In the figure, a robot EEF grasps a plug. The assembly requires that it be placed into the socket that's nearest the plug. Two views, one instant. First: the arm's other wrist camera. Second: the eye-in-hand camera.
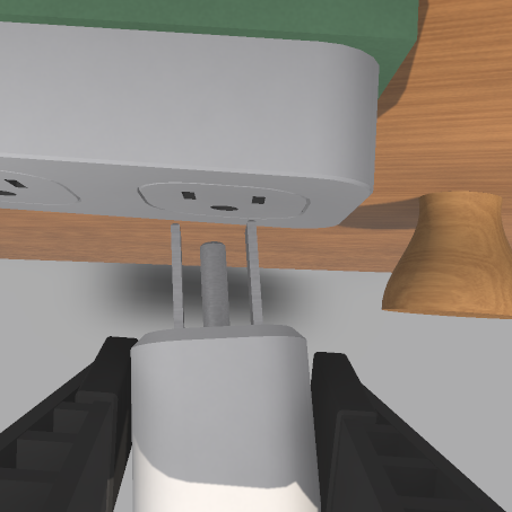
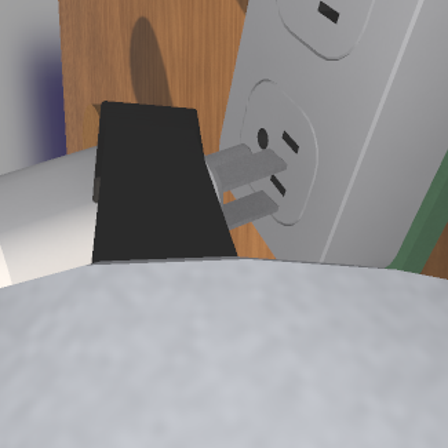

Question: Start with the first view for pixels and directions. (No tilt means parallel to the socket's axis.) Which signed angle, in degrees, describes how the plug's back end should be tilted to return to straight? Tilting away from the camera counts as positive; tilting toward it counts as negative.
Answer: +9°
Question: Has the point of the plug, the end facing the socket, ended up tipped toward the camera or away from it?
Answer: Away from it
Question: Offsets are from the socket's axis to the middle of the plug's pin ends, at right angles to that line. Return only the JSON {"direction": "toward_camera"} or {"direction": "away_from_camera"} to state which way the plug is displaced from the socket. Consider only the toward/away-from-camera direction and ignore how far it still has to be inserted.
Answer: {"direction": "toward_camera"}
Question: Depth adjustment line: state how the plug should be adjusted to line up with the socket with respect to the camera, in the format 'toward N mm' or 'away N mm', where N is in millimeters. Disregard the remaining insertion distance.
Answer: away 6.8 mm
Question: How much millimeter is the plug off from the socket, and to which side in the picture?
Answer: 1.6 mm to the left
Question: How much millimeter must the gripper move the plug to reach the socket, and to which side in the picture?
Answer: 1.6 mm to the right
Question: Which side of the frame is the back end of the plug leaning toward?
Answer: Right
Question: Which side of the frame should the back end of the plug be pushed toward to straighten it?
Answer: Left
